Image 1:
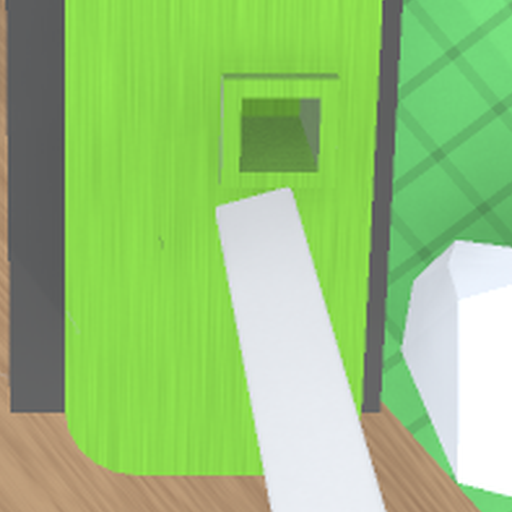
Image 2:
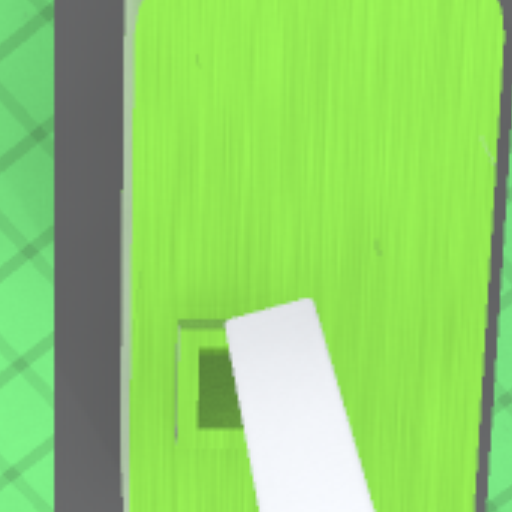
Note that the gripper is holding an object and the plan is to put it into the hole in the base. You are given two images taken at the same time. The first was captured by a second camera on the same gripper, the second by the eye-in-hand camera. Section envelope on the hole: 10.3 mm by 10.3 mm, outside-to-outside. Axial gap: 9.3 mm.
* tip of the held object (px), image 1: [262, 231]
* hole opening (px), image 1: [280, 134]
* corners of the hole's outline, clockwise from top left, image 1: [241, 97], [321, 97], [318, 171], [239, 171]
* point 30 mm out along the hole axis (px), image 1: [309, 234]
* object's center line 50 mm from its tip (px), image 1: [314, 447]
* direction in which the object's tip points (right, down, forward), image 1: [0.00, -0.28, 0.96]
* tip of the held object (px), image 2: [279, 349]
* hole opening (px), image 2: [243, 389]
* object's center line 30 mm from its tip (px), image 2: [312, 484]
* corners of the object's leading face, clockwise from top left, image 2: [223, 321], [312, 296], [335, 377], [247, 401]
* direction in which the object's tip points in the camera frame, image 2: [0.00, -0.28, 0.96]
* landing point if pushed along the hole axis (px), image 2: [271, 314]
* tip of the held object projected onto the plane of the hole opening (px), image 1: [255, 201]

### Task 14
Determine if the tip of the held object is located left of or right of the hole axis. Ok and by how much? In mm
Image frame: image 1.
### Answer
left, 5.4 mm

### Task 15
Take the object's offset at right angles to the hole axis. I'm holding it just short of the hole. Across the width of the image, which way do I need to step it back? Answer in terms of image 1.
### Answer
To the right.

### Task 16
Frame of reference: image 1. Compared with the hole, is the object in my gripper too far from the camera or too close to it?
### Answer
It's too far from the camera.

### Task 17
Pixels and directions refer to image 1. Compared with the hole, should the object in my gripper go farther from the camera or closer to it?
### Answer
It should go closer to the camera.

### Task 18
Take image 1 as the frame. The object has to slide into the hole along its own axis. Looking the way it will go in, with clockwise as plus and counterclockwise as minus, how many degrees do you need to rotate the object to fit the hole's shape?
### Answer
+17°

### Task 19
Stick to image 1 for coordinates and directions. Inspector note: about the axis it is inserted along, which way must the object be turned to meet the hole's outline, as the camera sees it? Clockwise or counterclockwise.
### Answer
clockwise

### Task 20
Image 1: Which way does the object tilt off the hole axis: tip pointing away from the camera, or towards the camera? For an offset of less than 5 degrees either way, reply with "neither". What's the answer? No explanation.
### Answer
neither
